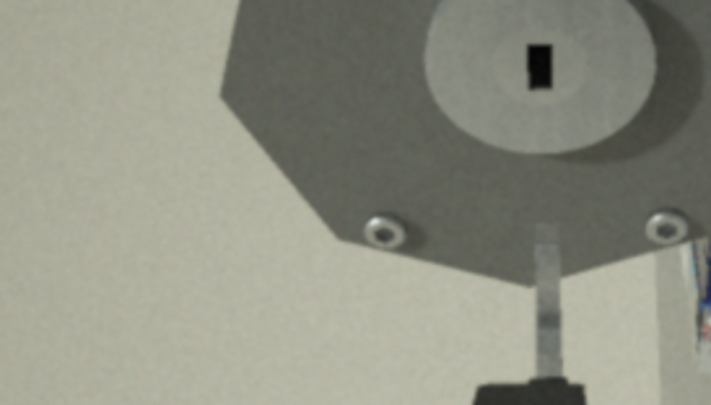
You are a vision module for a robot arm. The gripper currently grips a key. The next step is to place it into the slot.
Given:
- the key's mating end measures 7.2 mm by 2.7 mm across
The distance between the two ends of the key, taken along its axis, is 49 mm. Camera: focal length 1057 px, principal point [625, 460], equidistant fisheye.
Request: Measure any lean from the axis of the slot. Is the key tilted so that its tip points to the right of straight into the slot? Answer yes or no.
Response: no

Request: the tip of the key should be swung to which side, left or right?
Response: right

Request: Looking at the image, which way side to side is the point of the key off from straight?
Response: Left

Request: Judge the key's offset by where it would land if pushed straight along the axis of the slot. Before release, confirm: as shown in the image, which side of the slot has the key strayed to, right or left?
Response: Right

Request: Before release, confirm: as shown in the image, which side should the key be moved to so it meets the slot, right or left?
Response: Left

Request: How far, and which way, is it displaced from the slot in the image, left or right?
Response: 2 mm right

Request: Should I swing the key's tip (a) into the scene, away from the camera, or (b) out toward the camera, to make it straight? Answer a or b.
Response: a

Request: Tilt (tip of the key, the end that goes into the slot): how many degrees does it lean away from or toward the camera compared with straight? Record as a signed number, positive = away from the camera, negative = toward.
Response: -4.0°

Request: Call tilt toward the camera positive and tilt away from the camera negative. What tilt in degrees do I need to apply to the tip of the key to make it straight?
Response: -4.0°

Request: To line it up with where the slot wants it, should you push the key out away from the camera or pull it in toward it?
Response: Pull in

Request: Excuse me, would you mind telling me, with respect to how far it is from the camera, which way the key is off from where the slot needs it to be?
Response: Too far from the camera

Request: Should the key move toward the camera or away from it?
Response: toward
